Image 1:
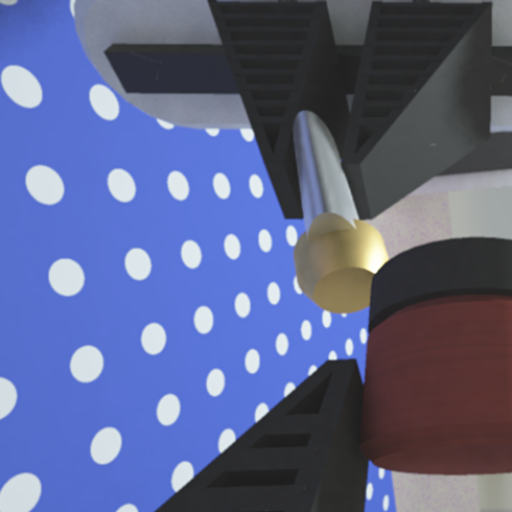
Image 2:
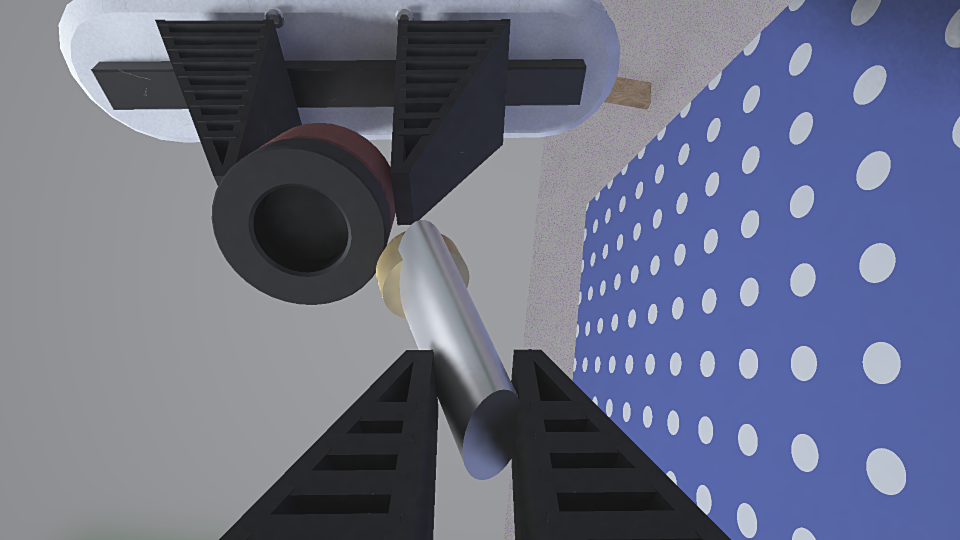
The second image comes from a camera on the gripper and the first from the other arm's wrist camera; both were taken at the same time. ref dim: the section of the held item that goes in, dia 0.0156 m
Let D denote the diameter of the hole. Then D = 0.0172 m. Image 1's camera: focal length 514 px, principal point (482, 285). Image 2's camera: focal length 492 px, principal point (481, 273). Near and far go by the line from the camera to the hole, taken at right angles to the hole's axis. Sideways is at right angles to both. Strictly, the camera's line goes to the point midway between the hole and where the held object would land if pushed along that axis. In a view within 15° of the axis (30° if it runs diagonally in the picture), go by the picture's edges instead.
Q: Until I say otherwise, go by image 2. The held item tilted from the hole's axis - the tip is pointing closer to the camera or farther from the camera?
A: closer

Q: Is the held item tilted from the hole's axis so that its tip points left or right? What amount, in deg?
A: 21.2° left

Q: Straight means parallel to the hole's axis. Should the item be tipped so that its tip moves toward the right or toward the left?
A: Its tip should move toward the right.
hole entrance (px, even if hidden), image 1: (473, 289)
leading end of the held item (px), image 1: (348, 291)
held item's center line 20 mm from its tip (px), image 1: (331, 214)
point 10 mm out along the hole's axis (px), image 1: (472, 235)
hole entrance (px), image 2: (300, 232)
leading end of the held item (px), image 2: (413, 254)
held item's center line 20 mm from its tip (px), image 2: (444, 327)
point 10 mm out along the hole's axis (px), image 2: (284, 254)
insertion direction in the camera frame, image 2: [-0.06, -0.44, 0.89]
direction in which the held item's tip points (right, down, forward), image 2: [-0.35, -0.61, 0.71]
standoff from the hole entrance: 2 mm
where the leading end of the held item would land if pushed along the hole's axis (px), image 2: (413, 249)
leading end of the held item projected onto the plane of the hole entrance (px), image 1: (347, 303)

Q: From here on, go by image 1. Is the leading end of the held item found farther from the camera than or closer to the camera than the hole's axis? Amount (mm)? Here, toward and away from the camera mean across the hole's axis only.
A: 7 mm farther

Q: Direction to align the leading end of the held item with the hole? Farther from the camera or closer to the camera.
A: closer
